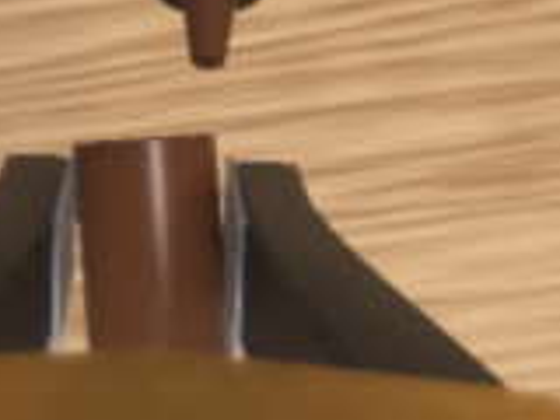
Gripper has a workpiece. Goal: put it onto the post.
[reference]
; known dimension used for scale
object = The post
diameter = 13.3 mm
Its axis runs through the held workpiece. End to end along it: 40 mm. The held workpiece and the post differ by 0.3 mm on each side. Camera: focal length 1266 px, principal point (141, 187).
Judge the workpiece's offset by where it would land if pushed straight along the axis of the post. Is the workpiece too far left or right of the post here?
left
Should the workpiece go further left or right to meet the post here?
right
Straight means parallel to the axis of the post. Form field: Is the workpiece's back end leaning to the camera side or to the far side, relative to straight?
The back end leans 19° to the far side.
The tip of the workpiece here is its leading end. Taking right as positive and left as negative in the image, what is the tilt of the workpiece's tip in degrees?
-6°
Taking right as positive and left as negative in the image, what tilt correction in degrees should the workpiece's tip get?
6°
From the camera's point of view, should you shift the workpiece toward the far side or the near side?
The near side
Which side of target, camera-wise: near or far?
Far.
